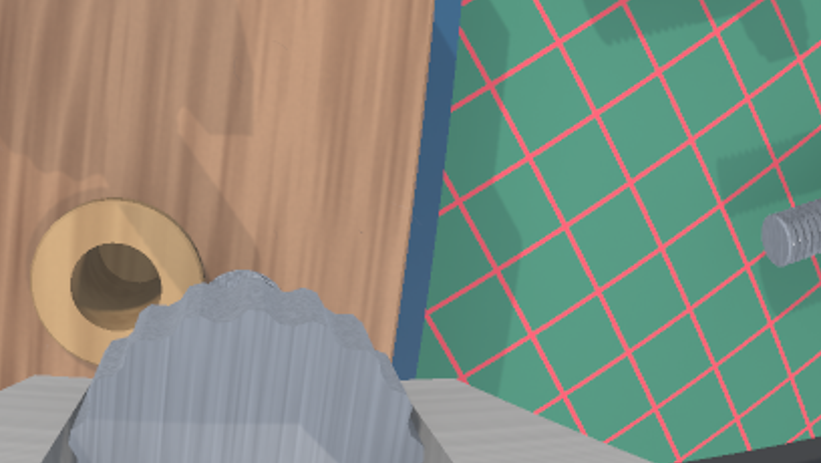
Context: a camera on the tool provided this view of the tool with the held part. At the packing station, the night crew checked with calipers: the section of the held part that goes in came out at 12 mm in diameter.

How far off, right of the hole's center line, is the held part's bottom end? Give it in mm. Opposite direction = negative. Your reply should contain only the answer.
16.9
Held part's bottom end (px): [242, 311]
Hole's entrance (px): [115, 287]
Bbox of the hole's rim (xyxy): [70, 243, 161, 331]
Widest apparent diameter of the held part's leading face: 89 px
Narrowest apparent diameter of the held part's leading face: 83 px
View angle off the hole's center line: 17.6°
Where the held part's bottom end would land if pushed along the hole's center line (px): [242, 302]
